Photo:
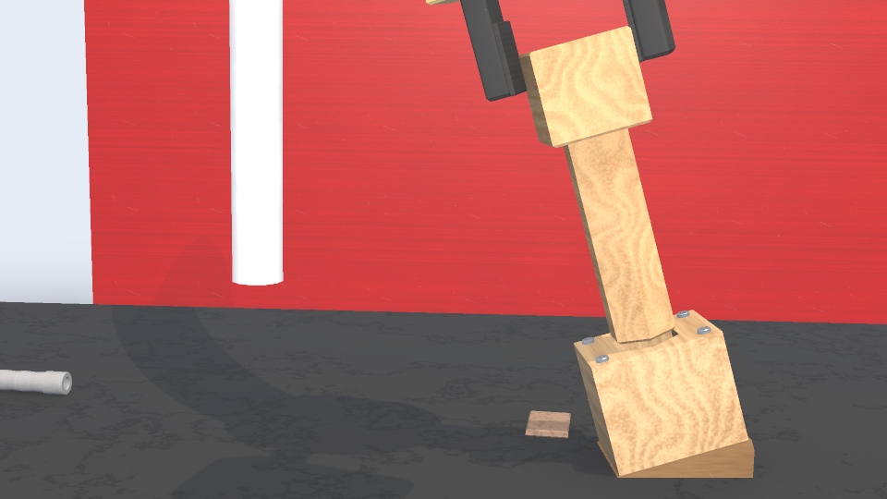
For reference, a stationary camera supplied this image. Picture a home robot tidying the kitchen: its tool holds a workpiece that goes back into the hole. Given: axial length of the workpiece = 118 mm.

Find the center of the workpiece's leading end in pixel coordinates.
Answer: [643, 333]
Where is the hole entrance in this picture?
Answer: [645, 338]
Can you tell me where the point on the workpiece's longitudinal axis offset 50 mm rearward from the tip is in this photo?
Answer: [613, 212]
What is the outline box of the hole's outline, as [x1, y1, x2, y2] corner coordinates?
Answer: [613, 327, 677, 350]
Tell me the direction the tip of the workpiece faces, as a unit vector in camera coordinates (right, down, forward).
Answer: [0.26, 0.95, 0.15]
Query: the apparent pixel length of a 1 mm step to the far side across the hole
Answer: 0.7
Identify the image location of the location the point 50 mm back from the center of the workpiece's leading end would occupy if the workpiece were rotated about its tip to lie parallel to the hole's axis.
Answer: [612, 212]
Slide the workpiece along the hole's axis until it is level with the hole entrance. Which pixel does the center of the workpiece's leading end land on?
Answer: [644, 338]
